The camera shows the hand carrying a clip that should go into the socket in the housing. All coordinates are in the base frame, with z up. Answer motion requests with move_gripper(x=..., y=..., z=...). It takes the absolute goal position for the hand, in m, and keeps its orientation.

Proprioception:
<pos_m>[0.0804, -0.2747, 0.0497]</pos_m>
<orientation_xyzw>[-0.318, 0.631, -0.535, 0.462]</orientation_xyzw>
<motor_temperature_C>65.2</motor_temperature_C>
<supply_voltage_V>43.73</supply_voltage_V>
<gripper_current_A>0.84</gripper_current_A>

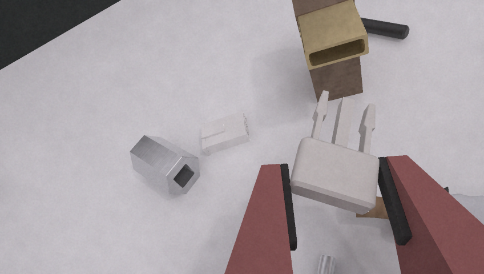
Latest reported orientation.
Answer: [-0.318, 0.631, -0.535, 0.462]
